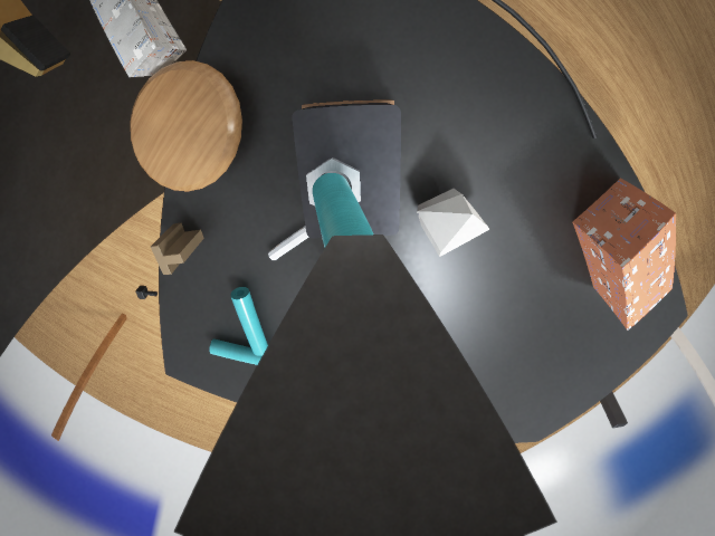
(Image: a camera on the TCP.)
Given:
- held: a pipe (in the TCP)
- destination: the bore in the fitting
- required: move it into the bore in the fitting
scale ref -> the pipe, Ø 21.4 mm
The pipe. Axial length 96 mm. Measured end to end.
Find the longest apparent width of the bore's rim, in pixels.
36 px
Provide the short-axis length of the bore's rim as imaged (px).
34 px
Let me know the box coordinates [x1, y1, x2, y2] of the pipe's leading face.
[312, 172, 349, 206]
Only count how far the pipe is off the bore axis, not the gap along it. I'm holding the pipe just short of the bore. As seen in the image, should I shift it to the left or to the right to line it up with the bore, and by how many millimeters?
To the right, 1.5 mm
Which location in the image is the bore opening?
(333, 188)
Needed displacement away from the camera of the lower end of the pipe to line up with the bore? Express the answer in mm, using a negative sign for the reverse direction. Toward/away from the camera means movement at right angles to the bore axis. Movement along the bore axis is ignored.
3.5
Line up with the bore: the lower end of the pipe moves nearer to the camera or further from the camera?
Further
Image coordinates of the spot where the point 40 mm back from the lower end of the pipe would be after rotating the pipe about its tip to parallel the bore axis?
(323, 219)
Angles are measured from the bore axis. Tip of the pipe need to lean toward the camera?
No
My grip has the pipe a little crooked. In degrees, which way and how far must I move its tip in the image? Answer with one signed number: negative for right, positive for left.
-14.0°
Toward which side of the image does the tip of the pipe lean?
Left
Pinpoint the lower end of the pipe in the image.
(330, 190)
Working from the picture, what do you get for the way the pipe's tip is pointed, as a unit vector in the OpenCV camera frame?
[-0.23, -0.64, 0.73]
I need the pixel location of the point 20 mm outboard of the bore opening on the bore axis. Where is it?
(331, 199)
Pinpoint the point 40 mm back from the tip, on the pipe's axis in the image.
(344, 227)
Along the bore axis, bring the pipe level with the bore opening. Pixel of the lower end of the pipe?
(332, 182)
